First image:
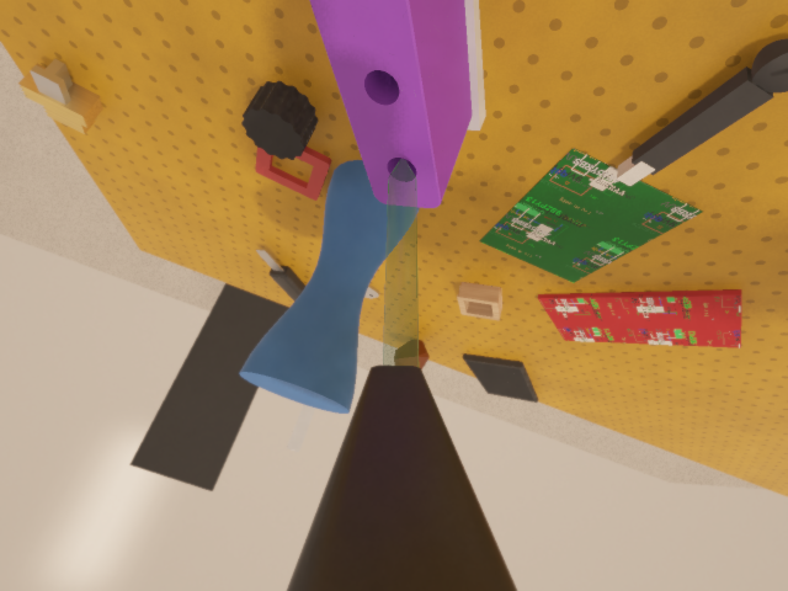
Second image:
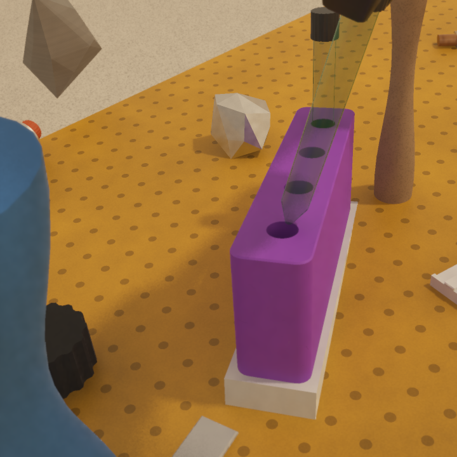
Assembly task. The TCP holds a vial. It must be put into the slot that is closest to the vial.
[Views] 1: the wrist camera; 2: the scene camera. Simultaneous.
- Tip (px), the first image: [402, 161]
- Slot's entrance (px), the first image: [401, 170]
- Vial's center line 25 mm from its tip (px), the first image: [402, 219]
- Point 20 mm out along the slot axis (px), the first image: [383, 211]
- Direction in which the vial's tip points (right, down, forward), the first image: [0.02, -0.88, 0.48]
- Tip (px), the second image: [288, 222]
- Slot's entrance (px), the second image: [282, 229]
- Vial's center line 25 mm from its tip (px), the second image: [308, 163]
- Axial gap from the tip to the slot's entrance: 0.5 mm
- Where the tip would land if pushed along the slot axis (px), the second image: [288, 223]
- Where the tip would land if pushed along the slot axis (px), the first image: [402, 160]
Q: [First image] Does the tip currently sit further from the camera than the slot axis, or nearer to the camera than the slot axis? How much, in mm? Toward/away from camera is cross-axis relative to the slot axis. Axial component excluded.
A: Nearer, 4.3 mm
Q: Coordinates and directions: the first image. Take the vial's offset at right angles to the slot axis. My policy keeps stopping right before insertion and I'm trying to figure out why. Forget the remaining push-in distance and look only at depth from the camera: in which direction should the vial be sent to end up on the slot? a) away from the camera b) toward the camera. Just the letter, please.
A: a
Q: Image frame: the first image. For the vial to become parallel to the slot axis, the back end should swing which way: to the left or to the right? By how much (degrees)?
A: Left, 17°
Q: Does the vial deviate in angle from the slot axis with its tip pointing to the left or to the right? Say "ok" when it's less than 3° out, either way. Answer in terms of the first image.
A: Left
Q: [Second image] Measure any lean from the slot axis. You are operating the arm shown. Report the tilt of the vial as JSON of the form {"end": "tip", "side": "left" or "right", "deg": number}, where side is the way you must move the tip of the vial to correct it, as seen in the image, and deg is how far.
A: {"end": "tip", "side": "right", "deg": 15}
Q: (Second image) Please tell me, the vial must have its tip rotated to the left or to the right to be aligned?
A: To the right.
